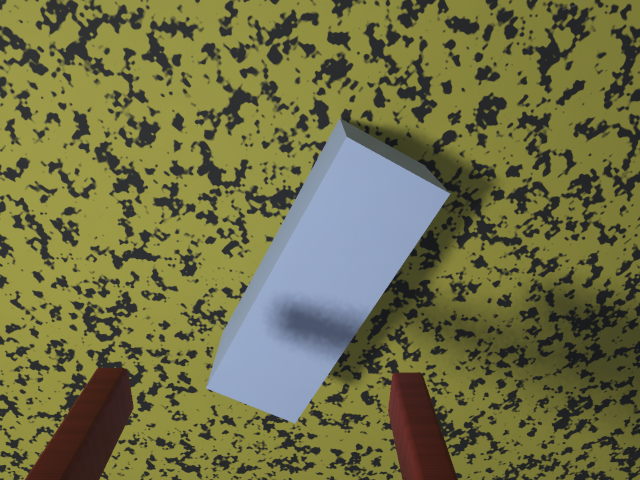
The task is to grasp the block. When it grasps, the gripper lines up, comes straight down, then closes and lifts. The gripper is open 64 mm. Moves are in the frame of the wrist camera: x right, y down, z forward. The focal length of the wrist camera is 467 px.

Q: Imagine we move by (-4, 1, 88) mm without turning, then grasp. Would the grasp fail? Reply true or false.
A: false

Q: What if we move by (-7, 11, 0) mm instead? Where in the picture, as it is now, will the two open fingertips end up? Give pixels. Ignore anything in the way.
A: (101, 433) and (359, 436)

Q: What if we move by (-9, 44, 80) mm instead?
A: (186, 433) and (339, 435)

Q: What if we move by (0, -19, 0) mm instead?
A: (131, 309) and (389, 314)

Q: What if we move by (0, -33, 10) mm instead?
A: (146, 254) and (384, 260)

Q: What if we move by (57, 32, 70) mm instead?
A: (346, 413) and (505, 415)

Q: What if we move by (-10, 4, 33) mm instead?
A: (141, 367) and (342, 370)

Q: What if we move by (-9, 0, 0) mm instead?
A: (96, 387) and (355, 391)
